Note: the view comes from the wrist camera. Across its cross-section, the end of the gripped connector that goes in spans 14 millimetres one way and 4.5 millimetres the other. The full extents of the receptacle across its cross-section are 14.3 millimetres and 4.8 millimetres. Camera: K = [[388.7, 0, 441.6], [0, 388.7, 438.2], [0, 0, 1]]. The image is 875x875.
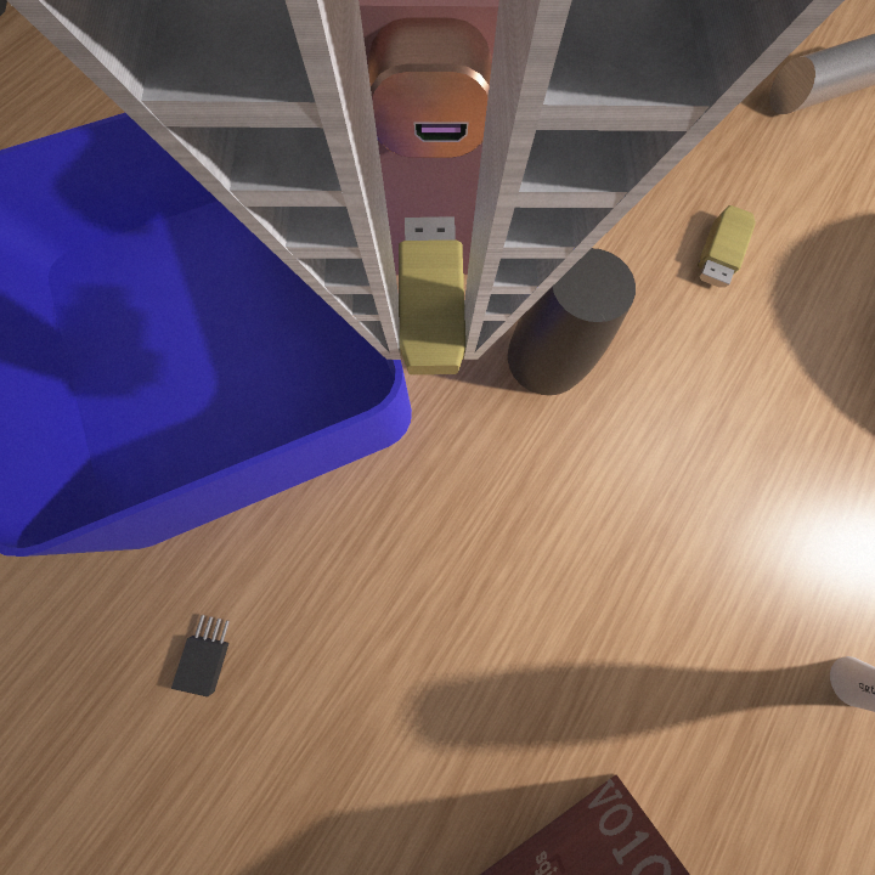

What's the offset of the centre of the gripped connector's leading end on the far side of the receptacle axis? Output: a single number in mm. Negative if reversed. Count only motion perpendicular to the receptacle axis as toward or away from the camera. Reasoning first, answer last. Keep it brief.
Leading end at (429, 222), receptacle at (441, 132)
Gap along the axis ≈ 24.5 mm
Pushed straight in, it lands at (429, 153)
Its miss has a component of 21.1 px farther from the camera
Scale that way ≈ 3.3 px/mm
Offset = 21.1 / 3.3 = 6.4 mm
=> 6.4
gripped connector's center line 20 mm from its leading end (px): (431, 285)
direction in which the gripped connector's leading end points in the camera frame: [-0.03, -0.98, 0.17]
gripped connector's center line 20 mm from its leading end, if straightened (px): (430, 283)
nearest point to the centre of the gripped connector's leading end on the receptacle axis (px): (442, 204)
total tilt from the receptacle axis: 3°
